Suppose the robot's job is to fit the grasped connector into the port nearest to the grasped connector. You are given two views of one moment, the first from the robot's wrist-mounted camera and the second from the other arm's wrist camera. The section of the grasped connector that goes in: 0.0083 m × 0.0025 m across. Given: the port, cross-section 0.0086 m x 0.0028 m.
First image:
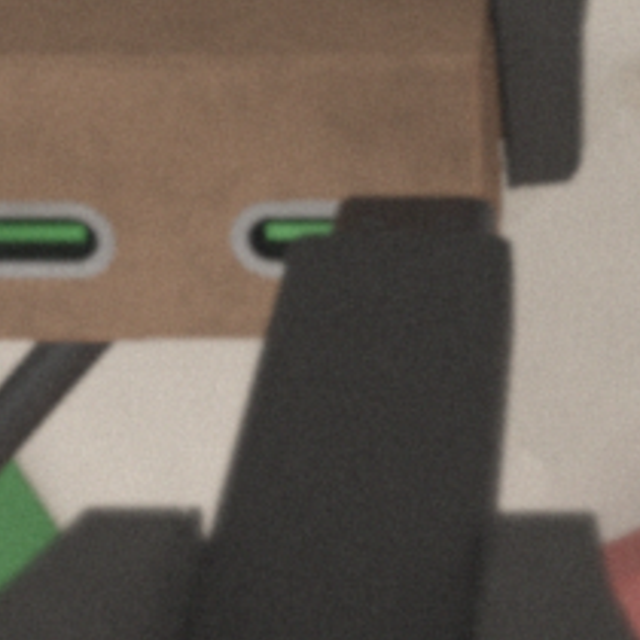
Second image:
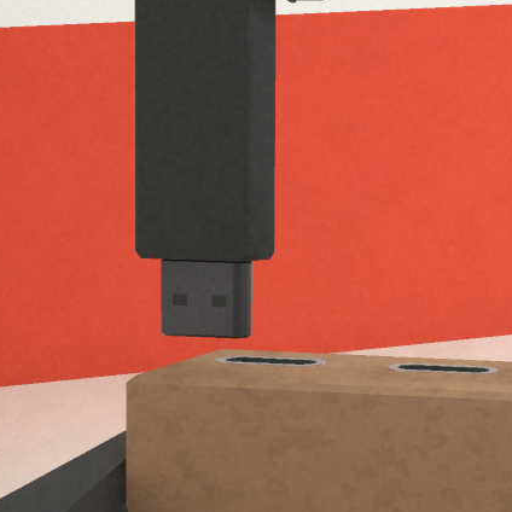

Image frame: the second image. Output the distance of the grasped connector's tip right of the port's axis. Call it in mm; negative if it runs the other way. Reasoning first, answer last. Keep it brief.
Tip at (206, 335), port at (271, 361)
Gap along the axis ≈ 2.5 mm
Pushed straight in, it lands at (206, 363)
Its miss has a component of 65.0 px left
Scale that way ≈ 11.52 px/mm
Offset = 65.0 / 11.52 = 5.6 mm
Answer: -5.6

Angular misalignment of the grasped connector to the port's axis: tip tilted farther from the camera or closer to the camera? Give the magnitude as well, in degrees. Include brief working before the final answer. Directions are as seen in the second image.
If it were straight, the grasped connector would be seen about 83° from end-on
It's seen about 83° from end-on
Its rear end leans 83 - 83 = 0°
Answer: 0 deg
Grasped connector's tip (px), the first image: (416, 214)
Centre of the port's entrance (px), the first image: (328, 239)
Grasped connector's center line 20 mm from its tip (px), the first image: (377, 431)
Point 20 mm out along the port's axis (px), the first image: (273, 453)
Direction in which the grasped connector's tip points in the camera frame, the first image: [-0.01, -0.42, 0.91]
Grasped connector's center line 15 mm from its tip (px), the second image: (206, 169)
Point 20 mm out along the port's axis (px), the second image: (273, 146)
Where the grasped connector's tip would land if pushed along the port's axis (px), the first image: (421, 192)

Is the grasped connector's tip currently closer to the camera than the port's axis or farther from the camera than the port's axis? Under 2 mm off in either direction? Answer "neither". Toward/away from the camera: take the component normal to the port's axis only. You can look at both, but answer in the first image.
Closer

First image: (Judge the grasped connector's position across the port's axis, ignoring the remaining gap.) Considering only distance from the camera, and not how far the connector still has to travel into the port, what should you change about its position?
Move it farther from the camera
